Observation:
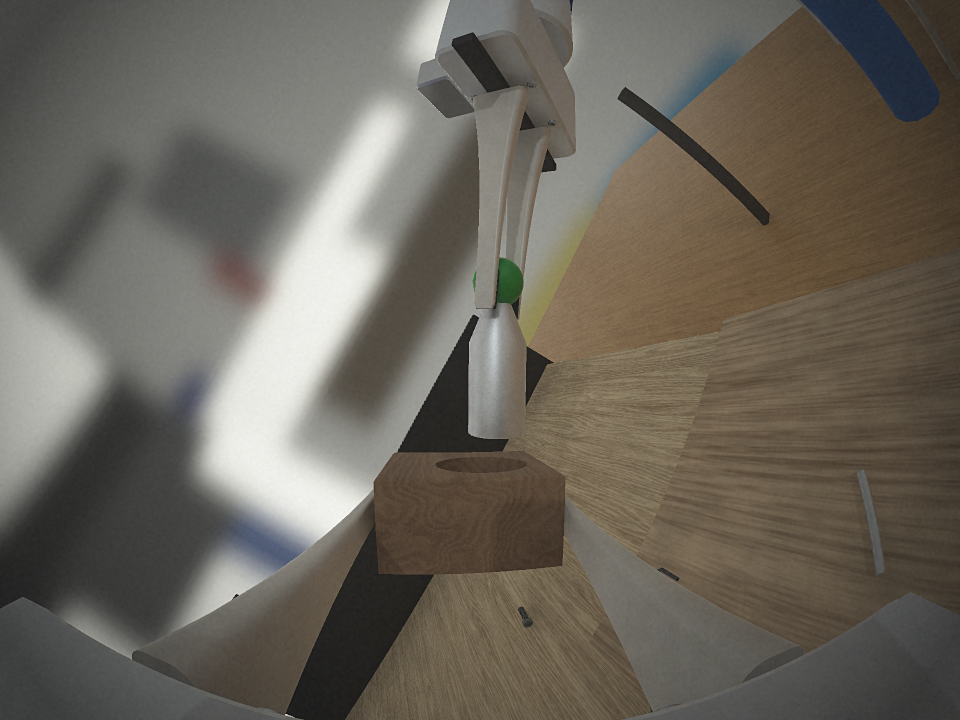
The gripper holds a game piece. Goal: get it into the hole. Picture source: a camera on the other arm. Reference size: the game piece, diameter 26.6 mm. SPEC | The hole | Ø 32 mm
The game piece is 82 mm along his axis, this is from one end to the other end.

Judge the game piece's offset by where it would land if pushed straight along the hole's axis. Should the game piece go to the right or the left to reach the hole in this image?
The left

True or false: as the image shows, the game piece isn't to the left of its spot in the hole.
True

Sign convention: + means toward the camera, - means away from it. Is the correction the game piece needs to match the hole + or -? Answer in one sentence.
The correction is +.

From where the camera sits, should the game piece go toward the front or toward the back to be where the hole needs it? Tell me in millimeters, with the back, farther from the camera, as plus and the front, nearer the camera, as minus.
-48.9 mm

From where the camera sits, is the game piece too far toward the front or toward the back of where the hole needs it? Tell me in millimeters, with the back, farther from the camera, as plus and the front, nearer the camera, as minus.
+48.9 mm

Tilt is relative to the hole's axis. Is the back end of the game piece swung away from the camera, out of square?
No
